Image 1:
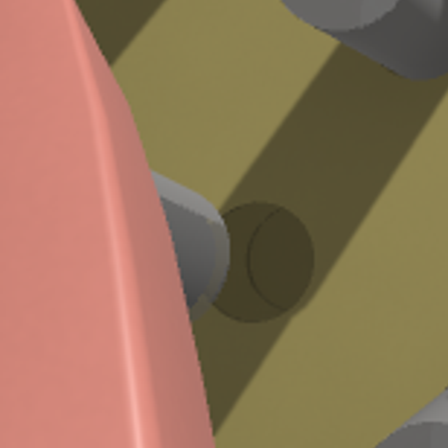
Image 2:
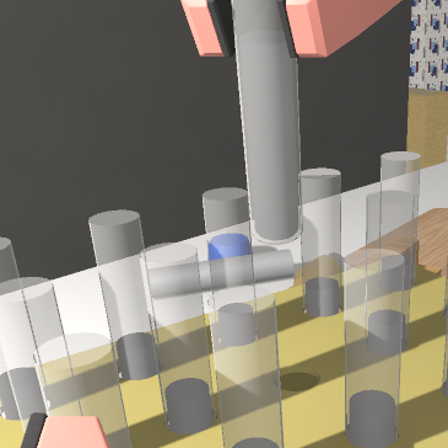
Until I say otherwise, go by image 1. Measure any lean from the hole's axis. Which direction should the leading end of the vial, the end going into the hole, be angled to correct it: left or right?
left
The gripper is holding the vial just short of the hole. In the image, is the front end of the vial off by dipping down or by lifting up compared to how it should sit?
down
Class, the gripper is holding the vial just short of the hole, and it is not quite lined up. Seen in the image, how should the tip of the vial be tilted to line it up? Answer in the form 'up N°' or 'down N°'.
up 9°
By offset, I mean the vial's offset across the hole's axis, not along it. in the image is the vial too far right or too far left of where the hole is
too far right
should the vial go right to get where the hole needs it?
no
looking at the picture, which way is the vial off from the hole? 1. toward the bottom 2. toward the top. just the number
2
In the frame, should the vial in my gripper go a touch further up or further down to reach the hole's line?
down
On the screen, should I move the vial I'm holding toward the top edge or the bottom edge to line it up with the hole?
bottom
